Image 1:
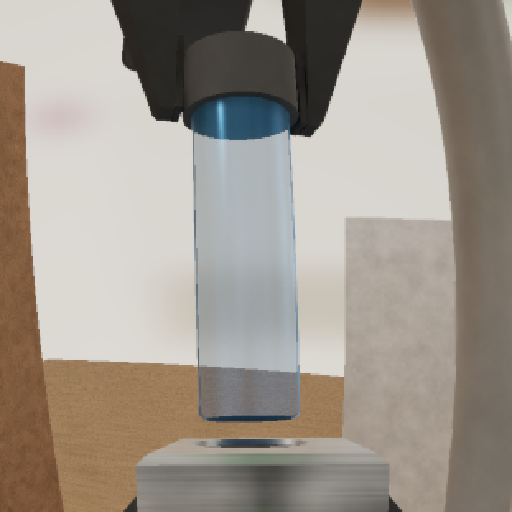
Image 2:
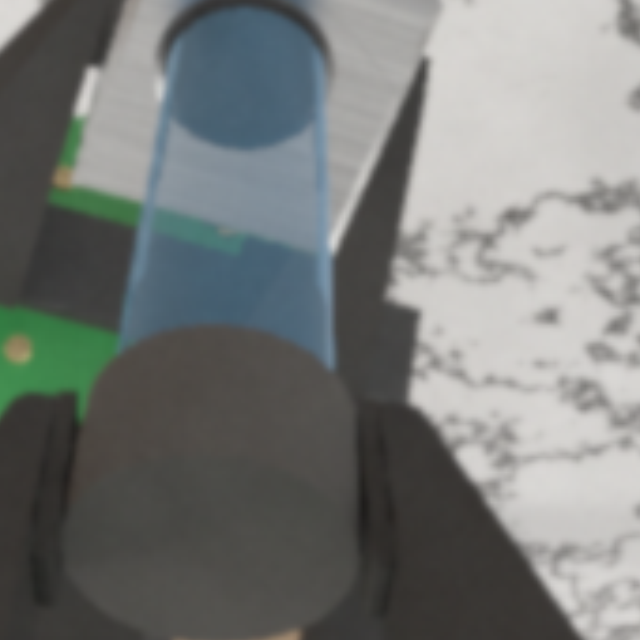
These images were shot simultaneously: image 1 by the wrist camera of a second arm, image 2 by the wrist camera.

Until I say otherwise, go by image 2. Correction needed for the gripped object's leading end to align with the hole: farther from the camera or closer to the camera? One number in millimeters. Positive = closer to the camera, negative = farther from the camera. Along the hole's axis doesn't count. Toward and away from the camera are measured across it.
-2

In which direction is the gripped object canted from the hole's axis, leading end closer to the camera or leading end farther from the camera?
Closer

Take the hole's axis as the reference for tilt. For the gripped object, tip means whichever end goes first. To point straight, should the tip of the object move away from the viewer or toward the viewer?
away
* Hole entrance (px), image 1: (251, 442)
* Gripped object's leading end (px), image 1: (249, 418)
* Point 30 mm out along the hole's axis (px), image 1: (249, 277)
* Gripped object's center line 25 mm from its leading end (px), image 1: (246, 281)
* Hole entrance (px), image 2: (243, 72)
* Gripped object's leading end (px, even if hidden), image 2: (245, 74)
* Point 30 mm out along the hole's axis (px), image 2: (240, 205)
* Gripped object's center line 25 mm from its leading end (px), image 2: (237, 195)
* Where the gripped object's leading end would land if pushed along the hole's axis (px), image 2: (246, 58)
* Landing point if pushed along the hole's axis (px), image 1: (249, 442)

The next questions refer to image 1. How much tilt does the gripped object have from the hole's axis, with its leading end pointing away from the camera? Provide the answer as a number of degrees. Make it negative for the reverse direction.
2.8

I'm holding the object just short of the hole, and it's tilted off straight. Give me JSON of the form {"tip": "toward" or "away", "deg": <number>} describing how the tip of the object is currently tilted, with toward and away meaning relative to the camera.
{"tip": "away", "deg": 2.8}

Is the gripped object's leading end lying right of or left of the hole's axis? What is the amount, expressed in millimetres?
0 mm

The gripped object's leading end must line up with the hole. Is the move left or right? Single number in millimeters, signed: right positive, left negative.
0
